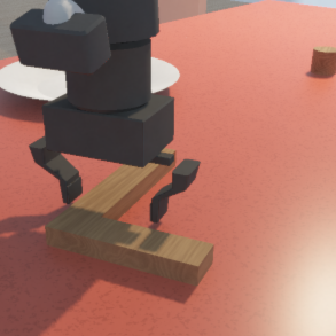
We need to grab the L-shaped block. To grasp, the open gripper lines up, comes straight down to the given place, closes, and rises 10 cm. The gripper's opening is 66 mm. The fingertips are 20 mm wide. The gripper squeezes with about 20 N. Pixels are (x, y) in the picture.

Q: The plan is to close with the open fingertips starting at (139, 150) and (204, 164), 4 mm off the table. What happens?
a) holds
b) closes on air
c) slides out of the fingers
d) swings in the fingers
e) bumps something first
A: a
